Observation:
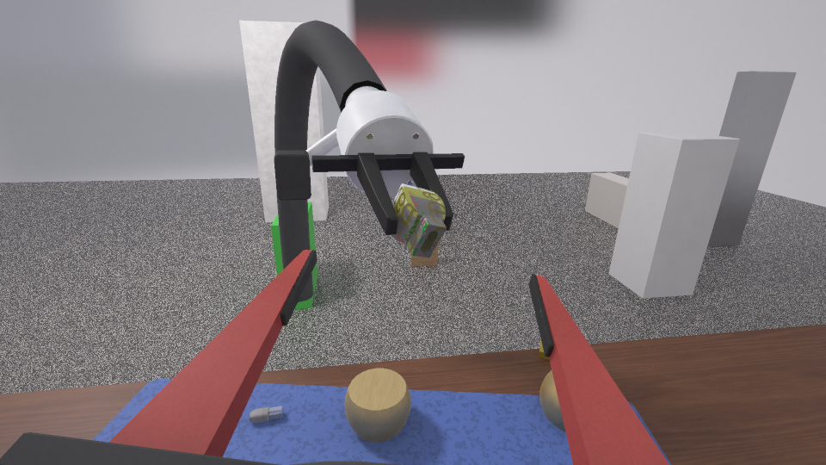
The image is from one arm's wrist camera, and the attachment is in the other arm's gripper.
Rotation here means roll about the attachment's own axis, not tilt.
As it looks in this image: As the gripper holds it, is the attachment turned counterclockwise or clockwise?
clockwise
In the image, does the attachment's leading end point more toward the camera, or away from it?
toward
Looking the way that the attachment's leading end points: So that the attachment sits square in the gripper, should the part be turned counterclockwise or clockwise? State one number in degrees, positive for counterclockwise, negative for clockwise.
-18
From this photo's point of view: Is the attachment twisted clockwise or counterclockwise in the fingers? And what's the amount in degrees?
18 degrees clockwise
